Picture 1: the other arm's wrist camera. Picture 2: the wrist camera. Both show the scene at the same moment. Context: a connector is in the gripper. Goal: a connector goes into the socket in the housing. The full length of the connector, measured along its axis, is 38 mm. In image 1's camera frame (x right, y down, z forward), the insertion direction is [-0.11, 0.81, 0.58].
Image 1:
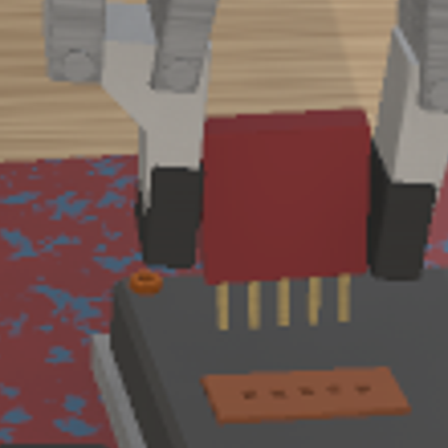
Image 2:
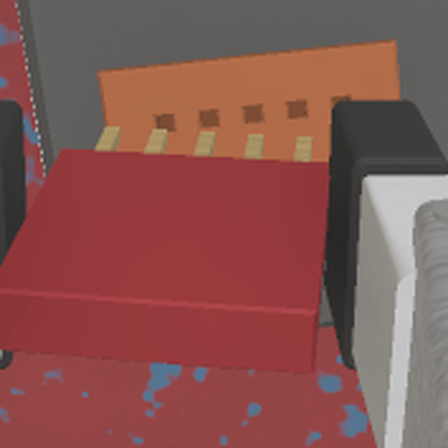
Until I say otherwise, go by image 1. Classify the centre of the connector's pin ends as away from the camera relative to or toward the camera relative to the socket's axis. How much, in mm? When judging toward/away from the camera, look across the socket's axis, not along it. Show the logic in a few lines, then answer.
Image 1: tip at [283, 323], socket at [306, 391]
Image 2: tip at [208, 138], socket at [252, 115]
Let g be the gap along the axis, d the offset away from image 1's camera, and s the offset to the right in image 1
s ≈ -5.2 mm
In image 1 it looks 10.9 mm out along the axis: 0.86 g + 0.52 d = 10.9
In image 2 it looks 2.1 mm out along the axis: 0.33 g - 0.91 d + 0.26 s = 2.1
Solving: g = 12.3 mm, d = 0.7 mm
Answer: 0.7 mm away

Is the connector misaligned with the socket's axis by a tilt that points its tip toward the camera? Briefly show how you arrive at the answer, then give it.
If it were straight, the connector would be seen about 61° from end-on
It's seen about 55° from end-on
Its tail end leans 61 - 55 = 6° toward the camera, so its tip points away from the camera
Answer: No

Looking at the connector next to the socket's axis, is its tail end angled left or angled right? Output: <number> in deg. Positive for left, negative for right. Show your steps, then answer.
Tip at [283, 323]
30 mm back along its center line: [283, 166]
If it were straight, that would be at [302, 159]
The difference has a component of 17.3 px left
At about 6.3 px/mm, that's 17.3 / 6.3 = 2.7 mm
Its tail end leans asin(2.7 / 30) = 5° that way, so its tip points right
Answer: 5

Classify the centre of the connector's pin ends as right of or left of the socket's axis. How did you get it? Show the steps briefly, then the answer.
Tip at [283, 323], socket at [306, 391]
Gap along the axis ≈ 12.3 mm
Pushed straight in, it lands at [276, 385]
Its miss has a component of 30.5 px left
Scale that way ≈ 5.81 px/mm
Offset = 30.5 / 5.81 = 5.2 mm
Answer: Left

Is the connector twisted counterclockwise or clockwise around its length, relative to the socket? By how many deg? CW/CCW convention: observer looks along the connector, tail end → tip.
7° clockwise

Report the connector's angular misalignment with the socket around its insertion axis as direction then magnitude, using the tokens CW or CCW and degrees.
CW 7
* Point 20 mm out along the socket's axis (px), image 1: [319, 288]
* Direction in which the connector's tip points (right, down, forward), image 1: [-0.02, 0.76, 0.65]
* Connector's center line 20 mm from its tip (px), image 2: [181, 227]
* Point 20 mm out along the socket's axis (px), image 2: [257, 181]
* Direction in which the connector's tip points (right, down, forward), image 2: [0.14, -0.43, 0.89]
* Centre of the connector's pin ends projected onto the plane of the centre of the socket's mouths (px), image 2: [209, 101]
